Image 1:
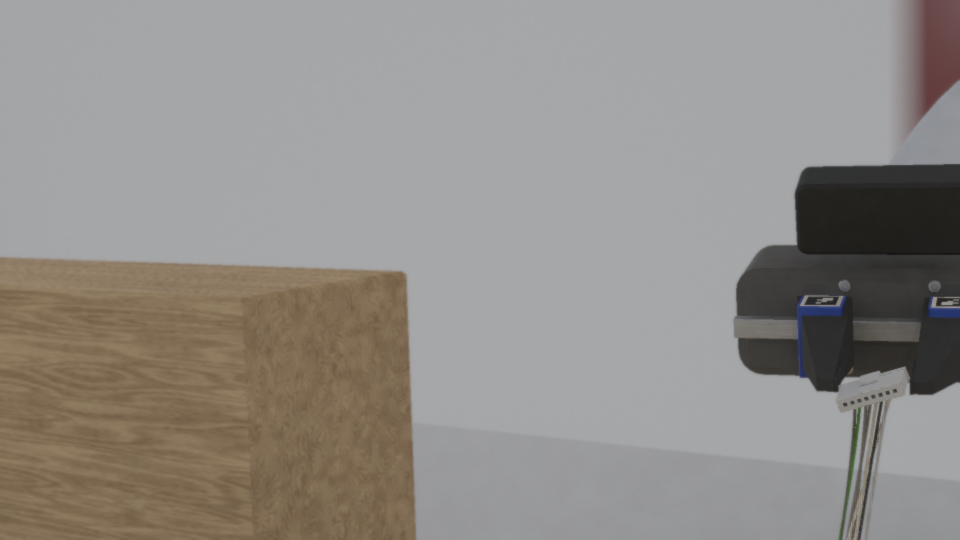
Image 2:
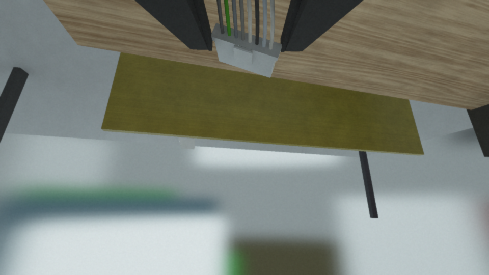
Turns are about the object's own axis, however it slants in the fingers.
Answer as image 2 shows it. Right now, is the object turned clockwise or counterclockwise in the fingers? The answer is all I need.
clockwise
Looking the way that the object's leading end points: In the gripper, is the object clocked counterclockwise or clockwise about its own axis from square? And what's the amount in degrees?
clockwise, 19°
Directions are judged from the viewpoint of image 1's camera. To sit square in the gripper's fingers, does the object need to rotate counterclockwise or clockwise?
clockwise
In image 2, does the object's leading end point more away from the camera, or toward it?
away
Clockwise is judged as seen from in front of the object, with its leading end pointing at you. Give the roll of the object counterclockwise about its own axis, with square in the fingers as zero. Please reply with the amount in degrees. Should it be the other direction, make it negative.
19
